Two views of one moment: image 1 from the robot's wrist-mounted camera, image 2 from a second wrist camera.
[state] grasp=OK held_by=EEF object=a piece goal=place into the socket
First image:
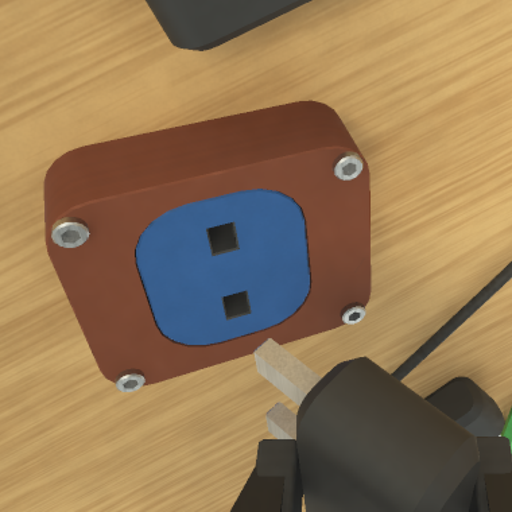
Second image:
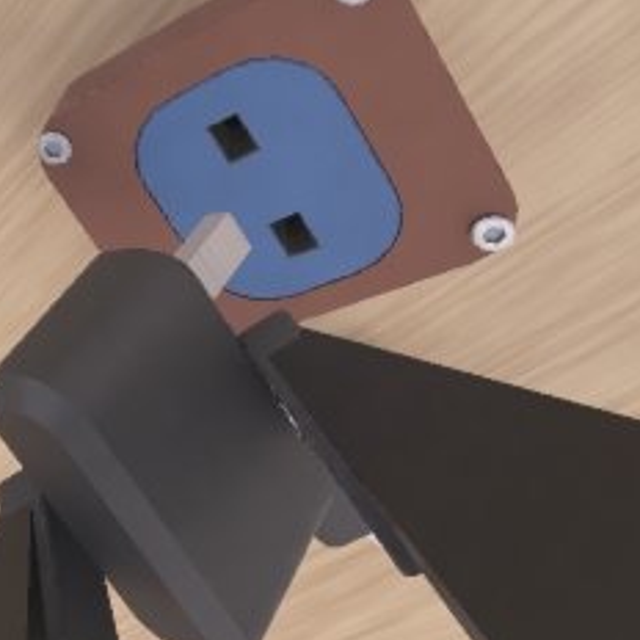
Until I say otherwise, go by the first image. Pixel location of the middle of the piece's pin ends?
(267, 385)
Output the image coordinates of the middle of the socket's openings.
(230, 273)
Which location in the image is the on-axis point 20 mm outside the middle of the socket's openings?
(250, 341)
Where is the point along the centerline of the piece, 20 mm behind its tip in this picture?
(344, 449)
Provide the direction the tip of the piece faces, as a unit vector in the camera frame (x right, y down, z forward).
[-0.77, -0.44, 0.46]
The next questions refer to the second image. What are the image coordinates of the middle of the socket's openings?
(264, 188)
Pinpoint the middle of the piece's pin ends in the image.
(269, 290)
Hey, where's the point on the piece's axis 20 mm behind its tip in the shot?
(200, 391)
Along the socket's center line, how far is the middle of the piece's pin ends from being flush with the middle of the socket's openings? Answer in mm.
31.4 mm
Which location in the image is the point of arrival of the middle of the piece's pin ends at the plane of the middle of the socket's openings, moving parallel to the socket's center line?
(260, 189)
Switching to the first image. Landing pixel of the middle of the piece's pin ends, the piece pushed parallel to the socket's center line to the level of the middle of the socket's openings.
(233, 273)
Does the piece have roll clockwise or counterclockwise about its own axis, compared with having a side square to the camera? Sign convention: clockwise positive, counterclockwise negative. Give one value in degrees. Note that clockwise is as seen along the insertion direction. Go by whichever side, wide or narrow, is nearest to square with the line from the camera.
20
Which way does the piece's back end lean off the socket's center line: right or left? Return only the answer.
right
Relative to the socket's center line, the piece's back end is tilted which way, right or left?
right
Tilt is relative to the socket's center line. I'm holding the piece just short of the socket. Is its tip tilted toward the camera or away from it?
Toward the camera.
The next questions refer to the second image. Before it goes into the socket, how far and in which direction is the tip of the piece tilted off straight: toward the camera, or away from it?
10° toward the camera
